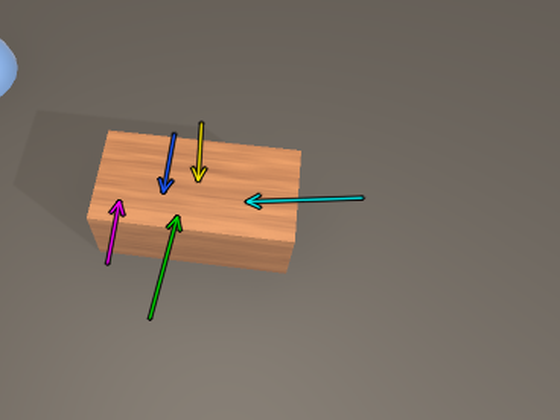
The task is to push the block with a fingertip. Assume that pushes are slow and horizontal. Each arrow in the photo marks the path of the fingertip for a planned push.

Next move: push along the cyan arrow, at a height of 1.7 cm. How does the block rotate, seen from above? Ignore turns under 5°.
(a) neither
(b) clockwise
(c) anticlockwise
a
